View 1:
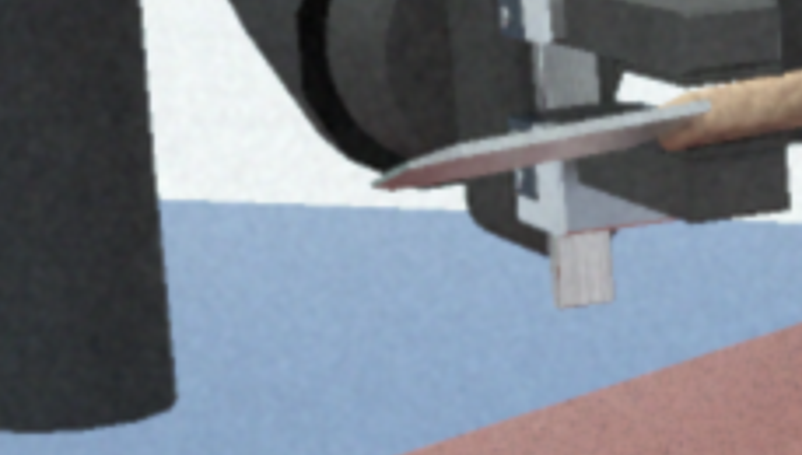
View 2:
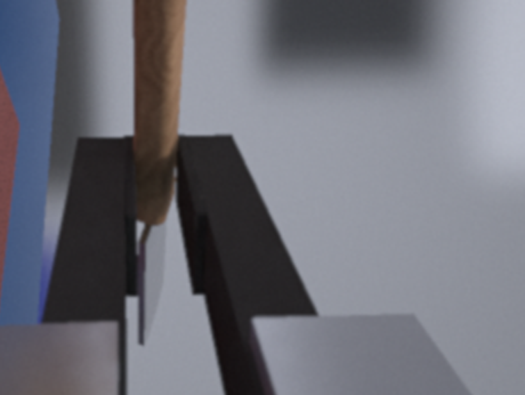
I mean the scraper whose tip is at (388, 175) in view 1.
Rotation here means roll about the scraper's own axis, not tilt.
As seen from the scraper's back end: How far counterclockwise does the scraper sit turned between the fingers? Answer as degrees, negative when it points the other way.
-19
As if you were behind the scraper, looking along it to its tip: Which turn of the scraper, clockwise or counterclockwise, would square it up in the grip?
counterclockwise
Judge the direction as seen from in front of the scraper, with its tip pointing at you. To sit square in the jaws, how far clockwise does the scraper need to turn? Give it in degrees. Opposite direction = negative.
19
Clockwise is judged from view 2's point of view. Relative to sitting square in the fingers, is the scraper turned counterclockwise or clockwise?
clockwise
